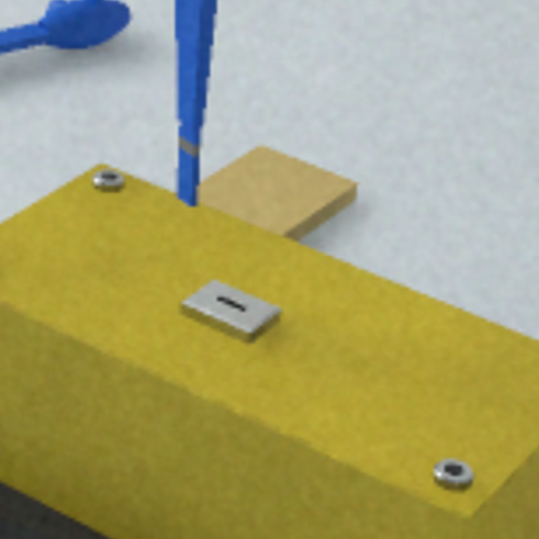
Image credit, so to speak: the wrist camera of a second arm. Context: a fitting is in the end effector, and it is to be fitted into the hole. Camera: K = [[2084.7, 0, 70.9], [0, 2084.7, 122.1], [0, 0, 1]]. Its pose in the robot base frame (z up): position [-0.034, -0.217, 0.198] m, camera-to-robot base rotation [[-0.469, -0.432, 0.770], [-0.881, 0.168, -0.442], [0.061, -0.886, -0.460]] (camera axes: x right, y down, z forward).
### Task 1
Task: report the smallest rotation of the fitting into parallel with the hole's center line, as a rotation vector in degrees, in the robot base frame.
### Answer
[-3, -10, 0]
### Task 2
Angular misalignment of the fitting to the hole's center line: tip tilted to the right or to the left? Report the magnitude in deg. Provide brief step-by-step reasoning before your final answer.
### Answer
Tip at [186, 201]
20 mm back along its center line: [193, 58]
If it were straight, that would be at [200, 68]
The difference has a component of 8.4 px to the left
At about 7.65 px/mm, that's 8.4 / 7.65 = 1.1 mm
Its tail end leans asin(1.1 / 20) = 3° that way, so its tip points to the right
Answer: Right, 3°
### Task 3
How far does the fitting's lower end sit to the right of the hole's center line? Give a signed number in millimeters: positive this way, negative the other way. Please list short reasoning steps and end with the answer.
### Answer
Tip at [186, 201], hole at [231, 303]
Gap along the axis ≈ 14.2 mm
Pushed straight in, it lands at [178, 291]
Its miss has a component of 54.7 px to the left
Scale that way ≈ 7.31 px/mm
Offset = 54.7 / 7.31 = 7.5 mm
Answer: -7.5
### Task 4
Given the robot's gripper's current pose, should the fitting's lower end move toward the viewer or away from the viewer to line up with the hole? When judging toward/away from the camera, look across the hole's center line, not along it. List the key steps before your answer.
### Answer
Tip at [186, 201], hole at [231, 303]
Gap along the axis ≈ 14.2 mm
Pushed straight in, it lands at [178, 291]
Its miss has a component of 5.8 px away from the viewer
Scale that way ≈ 3.86 px/mm
Offset = 5.8 / 3.86 = 1.5 mm
Answer: Toward
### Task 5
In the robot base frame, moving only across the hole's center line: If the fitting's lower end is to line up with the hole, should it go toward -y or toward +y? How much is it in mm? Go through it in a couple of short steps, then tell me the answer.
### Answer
Move to the right ≈ 7.5 mm, along [-0.57, -0.82, 0.00]
Move away from the viewer ≈ -1.5 mm, along [0.82, -0.57, 0.00]
y: 7.5 × -0.82 + -1.5 × -0.57 = -5.3 mm
Answer: -y, 5.3 mm
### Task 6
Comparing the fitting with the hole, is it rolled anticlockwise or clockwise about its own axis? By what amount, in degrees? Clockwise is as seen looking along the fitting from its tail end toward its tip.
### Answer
Can't tell exactly from this view: somewhere between 38° clockwise and 11° anticlockwise. I'd look again from closer, or from another side.
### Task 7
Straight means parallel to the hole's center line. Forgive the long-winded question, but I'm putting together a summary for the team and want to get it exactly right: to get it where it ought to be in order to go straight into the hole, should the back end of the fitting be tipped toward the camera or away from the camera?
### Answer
Toward
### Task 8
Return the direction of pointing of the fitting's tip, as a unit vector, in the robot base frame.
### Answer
[-0.17, 0.05, -0.98]
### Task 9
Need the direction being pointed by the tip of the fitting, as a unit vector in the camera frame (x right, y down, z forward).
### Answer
[-0.02, 0.95, 0.30]
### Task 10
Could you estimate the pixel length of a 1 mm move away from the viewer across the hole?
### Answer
3.9
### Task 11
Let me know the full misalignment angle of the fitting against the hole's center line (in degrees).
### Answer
10°
